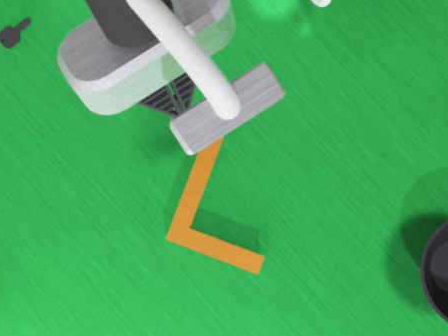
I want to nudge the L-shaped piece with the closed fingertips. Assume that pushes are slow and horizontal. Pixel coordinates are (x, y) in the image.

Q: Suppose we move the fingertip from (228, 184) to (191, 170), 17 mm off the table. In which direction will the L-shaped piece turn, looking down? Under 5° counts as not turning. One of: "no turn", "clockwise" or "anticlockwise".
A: anticlockwise
